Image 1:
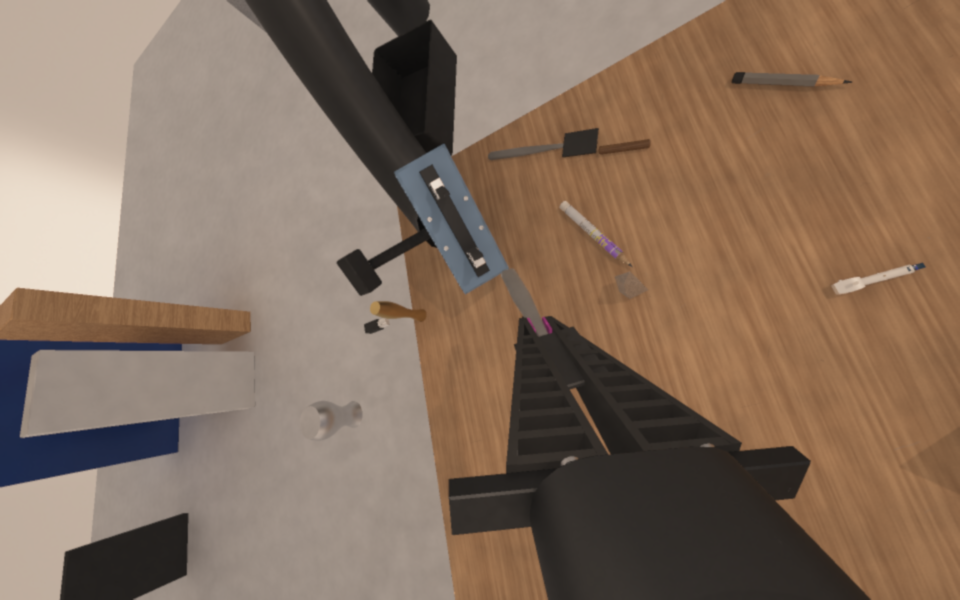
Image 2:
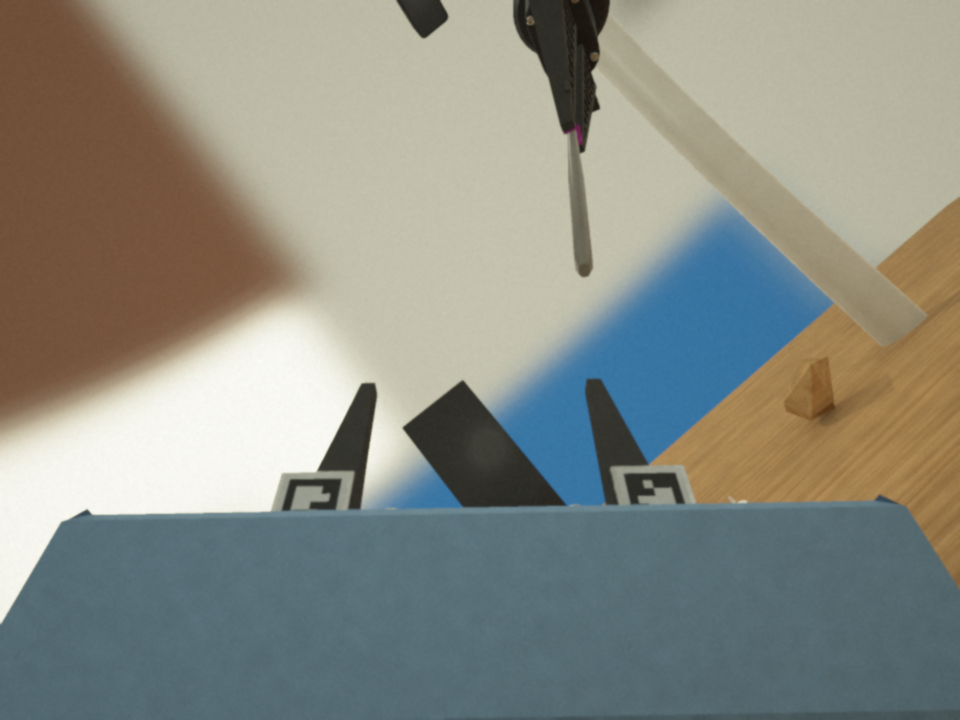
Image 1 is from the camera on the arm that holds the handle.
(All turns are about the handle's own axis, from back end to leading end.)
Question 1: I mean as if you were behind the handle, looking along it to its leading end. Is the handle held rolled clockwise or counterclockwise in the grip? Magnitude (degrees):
Counterclockwise, 15 degrees
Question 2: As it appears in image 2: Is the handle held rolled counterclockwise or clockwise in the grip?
Clockwise
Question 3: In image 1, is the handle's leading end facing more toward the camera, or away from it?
Away
